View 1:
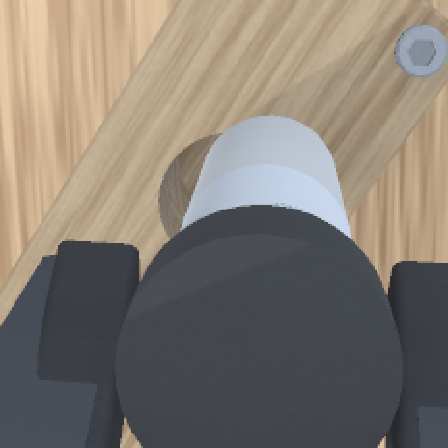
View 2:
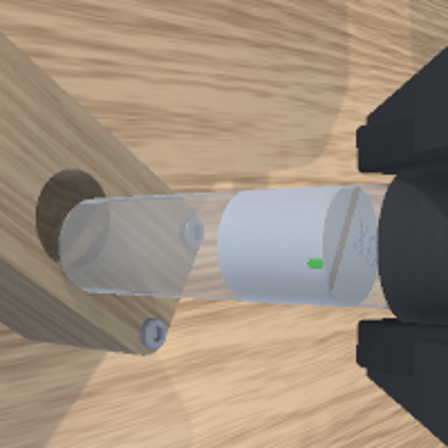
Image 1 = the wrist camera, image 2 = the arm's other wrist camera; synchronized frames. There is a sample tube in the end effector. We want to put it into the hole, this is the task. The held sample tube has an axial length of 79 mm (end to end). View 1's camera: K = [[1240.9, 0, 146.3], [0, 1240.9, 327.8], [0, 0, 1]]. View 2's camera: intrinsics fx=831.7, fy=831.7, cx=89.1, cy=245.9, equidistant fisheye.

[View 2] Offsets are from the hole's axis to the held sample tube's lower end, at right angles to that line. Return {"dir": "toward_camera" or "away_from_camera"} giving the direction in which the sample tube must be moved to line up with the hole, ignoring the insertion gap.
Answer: {"dir": "toward_camera"}
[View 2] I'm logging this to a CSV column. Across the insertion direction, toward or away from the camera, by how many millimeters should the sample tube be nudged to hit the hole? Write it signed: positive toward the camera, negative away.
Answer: 3
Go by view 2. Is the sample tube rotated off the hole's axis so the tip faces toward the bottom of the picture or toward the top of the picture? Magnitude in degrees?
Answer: 0 degrees
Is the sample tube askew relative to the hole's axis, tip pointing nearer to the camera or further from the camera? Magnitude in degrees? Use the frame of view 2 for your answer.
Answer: 0 degrees
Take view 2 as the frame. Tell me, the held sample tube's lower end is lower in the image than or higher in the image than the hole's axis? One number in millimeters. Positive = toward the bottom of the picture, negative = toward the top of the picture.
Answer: 6
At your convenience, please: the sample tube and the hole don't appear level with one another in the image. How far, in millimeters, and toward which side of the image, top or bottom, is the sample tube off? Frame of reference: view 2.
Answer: Toward the bottom, 6 mm
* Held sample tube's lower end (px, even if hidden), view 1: [268, 182]
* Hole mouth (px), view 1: [228, 203]
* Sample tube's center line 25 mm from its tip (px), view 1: [266, 221]
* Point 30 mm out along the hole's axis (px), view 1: [217, 257]
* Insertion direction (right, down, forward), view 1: [0.11, -0.31, 0.95]
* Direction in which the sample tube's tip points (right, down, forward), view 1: [0.10, -0.30, 0.95]
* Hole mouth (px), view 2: [74, 218]
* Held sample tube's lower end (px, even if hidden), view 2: [91, 245]
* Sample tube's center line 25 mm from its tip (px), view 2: [186, 245]
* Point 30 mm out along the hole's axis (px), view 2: [189, 214]
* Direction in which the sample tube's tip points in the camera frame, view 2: [-0.68, 0.00, 0.73]
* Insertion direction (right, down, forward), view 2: [-0.68, 0.00, 0.73]
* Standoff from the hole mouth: 1 mm
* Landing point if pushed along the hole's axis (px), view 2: [87, 245]
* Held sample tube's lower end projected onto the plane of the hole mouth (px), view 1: [268, 180]
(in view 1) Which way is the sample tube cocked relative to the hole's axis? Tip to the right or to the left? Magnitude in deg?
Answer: 0 degrees
